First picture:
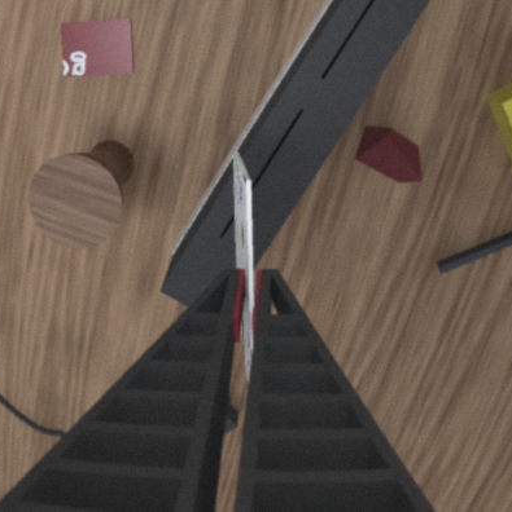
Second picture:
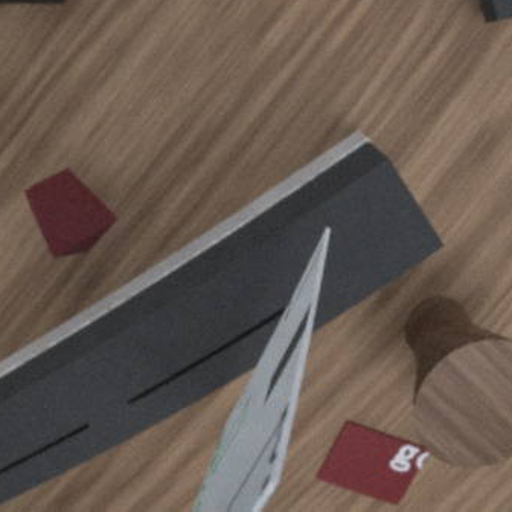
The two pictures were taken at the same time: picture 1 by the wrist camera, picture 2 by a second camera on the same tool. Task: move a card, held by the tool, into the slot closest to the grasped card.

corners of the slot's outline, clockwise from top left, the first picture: (299, 111), (302, 113), (223, 236), (220, 234)
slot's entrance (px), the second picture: (219, 350)
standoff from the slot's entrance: 15.3 mm

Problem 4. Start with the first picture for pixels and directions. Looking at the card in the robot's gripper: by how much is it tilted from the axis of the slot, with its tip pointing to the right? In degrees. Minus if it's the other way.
-4

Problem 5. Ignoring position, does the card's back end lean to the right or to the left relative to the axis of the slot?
right

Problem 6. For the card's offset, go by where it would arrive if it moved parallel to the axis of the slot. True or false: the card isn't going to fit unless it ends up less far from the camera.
True

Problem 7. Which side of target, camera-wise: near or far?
Far.
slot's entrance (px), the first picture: (260, 175)

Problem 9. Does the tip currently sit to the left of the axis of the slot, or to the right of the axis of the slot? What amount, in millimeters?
left, 6.5 mm

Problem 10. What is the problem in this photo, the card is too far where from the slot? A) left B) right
A

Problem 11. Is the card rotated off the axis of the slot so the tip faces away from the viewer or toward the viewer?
away

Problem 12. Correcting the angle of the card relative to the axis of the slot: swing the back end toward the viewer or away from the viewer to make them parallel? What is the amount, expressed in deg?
away, 8°
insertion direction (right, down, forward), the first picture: [-0.04, -0.24, 0.97]
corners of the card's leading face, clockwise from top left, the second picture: (323, 232), (327, 234), (230, 423), (226, 421)
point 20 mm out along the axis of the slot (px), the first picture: (259, 191)

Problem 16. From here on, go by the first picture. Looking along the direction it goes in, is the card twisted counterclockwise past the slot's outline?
Yes.
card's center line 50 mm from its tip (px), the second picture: (233, 467)
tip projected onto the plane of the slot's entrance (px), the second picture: (274, 312)
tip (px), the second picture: (275, 335)
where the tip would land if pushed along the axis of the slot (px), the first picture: (238, 213)
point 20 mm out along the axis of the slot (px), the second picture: (213, 383)
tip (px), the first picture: (236, 228)
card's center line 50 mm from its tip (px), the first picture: (243, 267)

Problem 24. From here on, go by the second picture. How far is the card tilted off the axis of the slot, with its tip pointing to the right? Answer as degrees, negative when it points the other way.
+7

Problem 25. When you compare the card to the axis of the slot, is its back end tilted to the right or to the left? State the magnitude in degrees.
left, 7°
